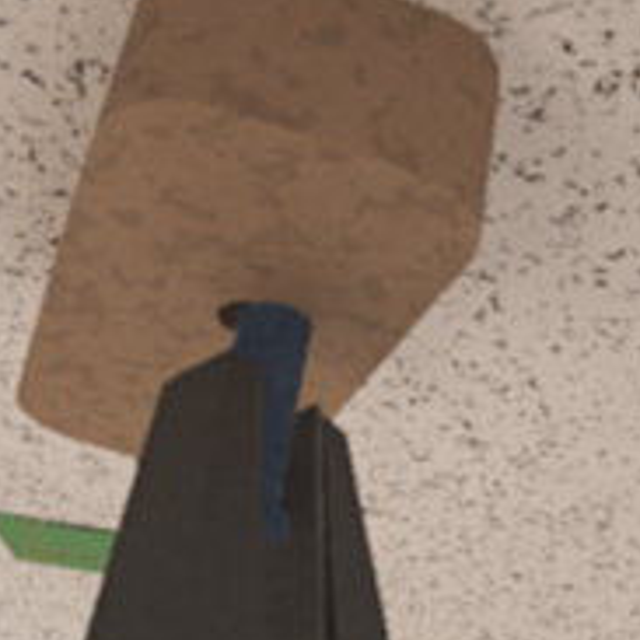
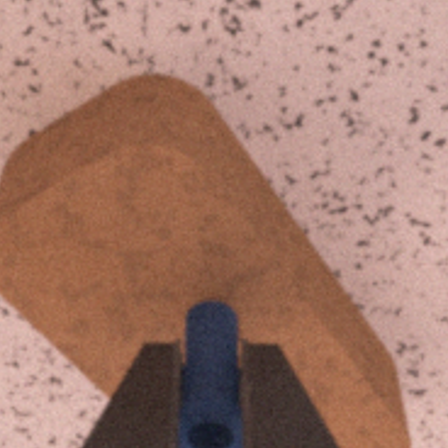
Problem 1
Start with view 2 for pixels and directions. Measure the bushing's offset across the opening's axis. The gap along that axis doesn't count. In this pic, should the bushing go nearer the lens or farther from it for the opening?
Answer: Farther
